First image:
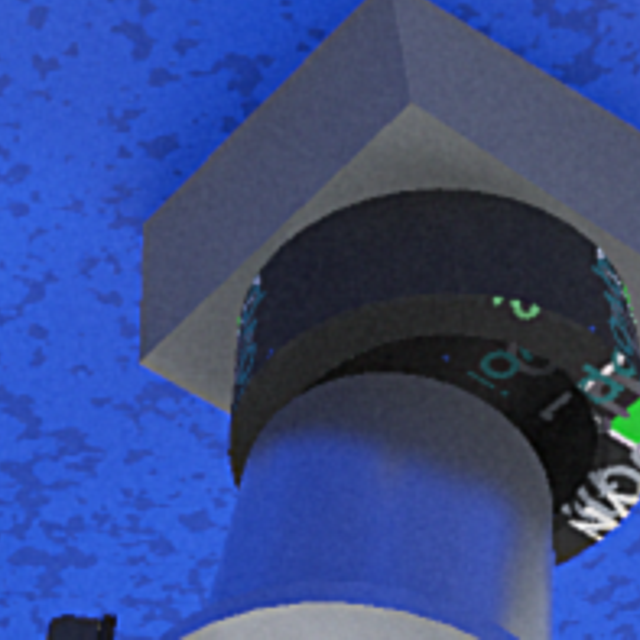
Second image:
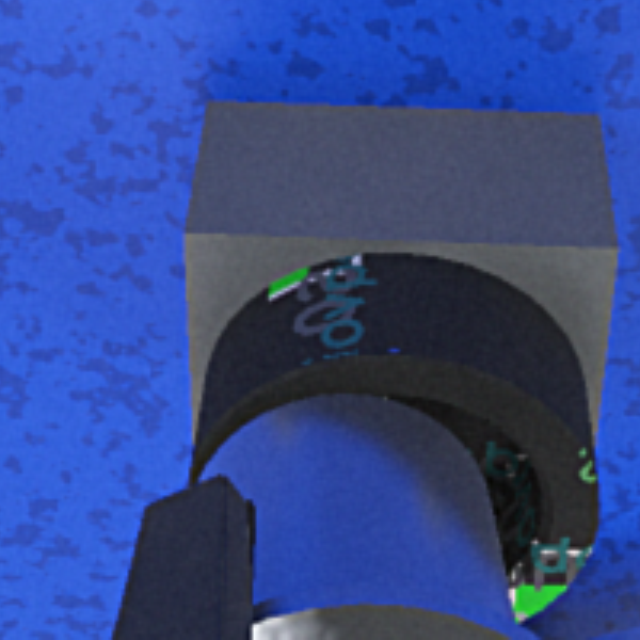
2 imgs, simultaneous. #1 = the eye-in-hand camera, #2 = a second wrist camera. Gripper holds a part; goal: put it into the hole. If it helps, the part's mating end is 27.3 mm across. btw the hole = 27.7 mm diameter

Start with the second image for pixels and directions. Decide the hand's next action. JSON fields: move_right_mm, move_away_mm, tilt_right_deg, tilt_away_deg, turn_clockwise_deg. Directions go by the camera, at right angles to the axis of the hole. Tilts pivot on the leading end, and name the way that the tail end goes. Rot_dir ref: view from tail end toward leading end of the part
{"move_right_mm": 4.7, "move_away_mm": 1.6, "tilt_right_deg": -5, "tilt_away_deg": 13, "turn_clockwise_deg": 0}
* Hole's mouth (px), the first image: [442, 455]
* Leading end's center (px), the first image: [395, 507]
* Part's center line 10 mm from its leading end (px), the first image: [384, 590]
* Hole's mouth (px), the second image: [392, 514]
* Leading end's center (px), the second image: [340, 529]
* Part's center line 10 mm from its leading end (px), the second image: [345, 608]
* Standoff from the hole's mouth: 3 mm
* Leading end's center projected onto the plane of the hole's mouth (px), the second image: [342, 499]
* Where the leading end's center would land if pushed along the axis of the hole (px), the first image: [394, 475]
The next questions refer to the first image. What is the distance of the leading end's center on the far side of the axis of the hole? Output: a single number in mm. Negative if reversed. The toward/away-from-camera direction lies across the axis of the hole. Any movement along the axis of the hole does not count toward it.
2
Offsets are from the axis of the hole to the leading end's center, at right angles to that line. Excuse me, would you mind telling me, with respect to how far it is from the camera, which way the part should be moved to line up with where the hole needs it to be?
Nearer the camera
